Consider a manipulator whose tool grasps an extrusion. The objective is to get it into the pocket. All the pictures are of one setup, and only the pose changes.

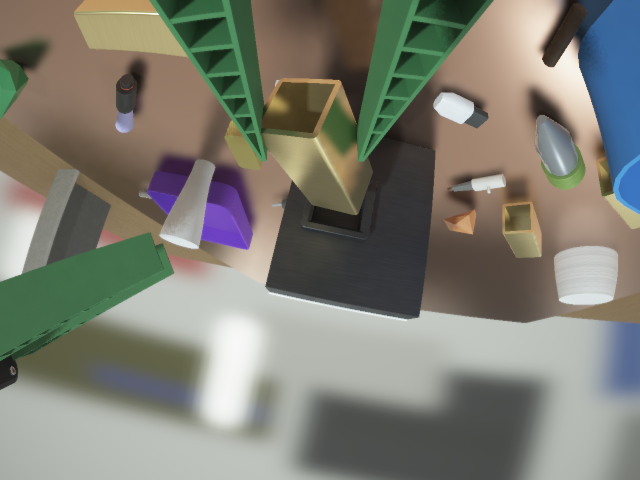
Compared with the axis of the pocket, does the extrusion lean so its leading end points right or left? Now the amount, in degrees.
20° right
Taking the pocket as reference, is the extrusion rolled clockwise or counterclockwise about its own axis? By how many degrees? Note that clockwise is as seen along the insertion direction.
9° clockwise

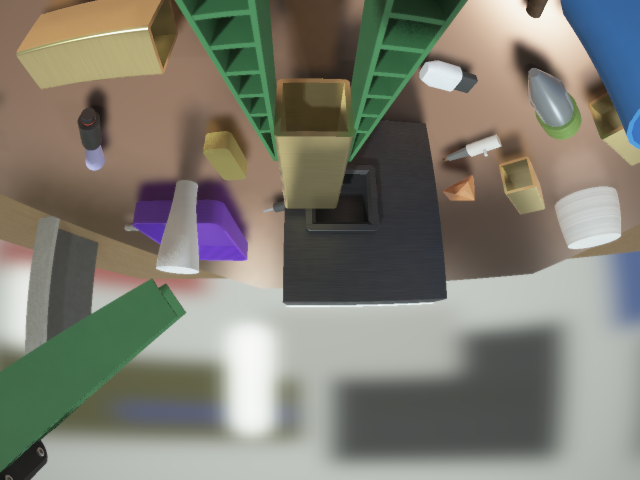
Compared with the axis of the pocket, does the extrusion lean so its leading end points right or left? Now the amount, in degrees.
2° left
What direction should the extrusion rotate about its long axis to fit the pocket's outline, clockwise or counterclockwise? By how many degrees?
1° clockwise

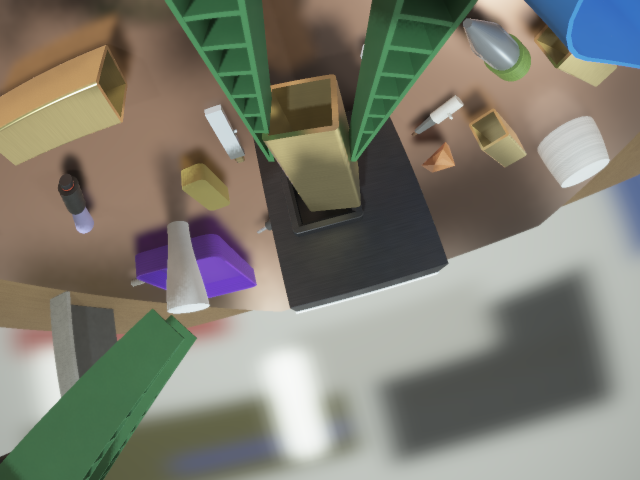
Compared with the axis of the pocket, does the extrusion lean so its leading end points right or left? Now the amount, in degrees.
8° right
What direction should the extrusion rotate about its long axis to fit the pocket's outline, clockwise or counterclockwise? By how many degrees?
13° counterclockwise
